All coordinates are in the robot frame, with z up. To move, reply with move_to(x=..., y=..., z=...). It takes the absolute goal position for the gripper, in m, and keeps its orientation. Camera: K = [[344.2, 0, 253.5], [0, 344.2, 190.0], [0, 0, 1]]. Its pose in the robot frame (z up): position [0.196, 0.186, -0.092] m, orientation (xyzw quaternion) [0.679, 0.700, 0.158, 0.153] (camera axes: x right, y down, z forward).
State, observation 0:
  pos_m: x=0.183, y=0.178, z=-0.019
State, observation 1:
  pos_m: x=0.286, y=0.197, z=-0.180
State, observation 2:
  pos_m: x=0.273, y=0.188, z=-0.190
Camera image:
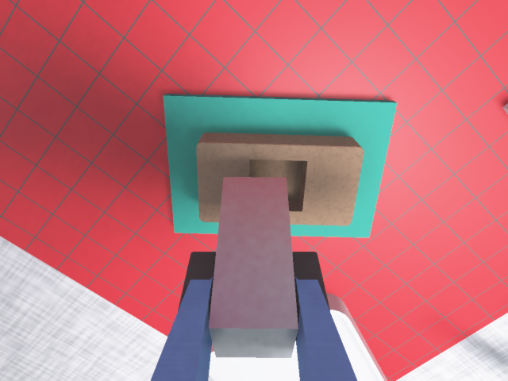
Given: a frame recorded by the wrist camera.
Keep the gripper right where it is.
move_to(x=0.273, y=0.188, z=-0.190)

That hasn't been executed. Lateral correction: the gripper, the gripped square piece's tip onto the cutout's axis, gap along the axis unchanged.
move_to(x=0.272, y=0.198, z=-0.190)
